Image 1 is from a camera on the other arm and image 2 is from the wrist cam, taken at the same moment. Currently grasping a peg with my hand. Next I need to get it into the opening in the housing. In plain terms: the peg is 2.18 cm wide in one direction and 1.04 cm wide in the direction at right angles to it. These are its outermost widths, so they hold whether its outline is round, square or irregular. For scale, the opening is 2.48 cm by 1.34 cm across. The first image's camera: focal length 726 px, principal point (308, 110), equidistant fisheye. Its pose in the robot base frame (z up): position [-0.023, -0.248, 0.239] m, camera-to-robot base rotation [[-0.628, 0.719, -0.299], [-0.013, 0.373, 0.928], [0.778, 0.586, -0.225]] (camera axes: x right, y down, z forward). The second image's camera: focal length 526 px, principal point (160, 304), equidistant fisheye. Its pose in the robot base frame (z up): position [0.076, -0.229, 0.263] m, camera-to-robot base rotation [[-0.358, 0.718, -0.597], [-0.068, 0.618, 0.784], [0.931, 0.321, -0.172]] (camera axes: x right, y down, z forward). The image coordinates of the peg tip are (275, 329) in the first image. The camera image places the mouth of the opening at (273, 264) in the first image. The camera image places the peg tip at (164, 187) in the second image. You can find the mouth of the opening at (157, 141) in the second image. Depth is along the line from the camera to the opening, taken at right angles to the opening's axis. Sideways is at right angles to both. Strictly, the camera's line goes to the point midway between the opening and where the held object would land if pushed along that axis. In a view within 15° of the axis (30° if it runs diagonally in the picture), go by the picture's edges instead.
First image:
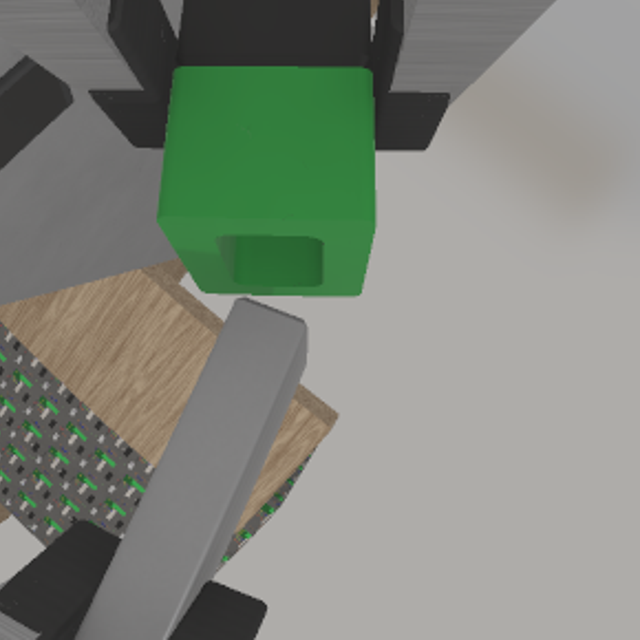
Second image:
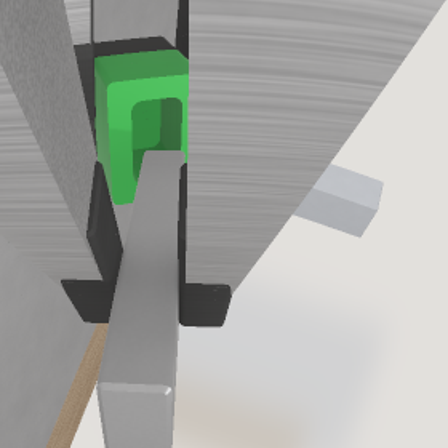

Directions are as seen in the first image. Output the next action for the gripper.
Swing the peg's tail end 21° right and 5° to the far side, pivoting on its tip. Shift the peg 9.8 mm to the near side. Then guide it straight in.
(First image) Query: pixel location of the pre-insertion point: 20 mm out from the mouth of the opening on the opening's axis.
(268, 411)
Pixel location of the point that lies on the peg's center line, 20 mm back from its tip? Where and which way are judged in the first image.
(220, 454)
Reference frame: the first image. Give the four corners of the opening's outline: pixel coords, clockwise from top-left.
(211, 234), (323, 236), (323, 287), (234, 285)
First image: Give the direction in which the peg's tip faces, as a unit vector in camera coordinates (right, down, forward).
[0.37, -0.77, 0.53]
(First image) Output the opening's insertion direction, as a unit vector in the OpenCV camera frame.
[0.02, -0.88, 0.47]
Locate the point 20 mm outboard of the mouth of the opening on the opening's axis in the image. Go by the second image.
(181, 181)
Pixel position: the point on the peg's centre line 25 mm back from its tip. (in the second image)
(158, 238)
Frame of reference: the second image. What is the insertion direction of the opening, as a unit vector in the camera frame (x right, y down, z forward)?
[-0.29, -0.69, 0.66]
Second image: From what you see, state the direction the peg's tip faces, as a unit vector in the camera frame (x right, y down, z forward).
[0.06, -0.64, 0.76]
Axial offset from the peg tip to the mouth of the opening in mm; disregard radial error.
7.2 mm
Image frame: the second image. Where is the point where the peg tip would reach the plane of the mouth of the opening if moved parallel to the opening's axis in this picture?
(156, 173)
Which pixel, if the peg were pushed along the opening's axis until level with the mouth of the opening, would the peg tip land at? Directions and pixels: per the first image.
(277, 282)
